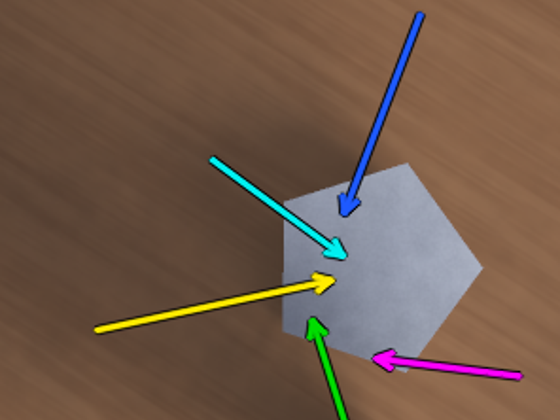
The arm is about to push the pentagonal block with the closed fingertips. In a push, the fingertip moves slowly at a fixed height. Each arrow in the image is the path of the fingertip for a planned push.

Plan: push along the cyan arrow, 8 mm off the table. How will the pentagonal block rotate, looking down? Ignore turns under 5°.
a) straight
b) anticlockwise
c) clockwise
a
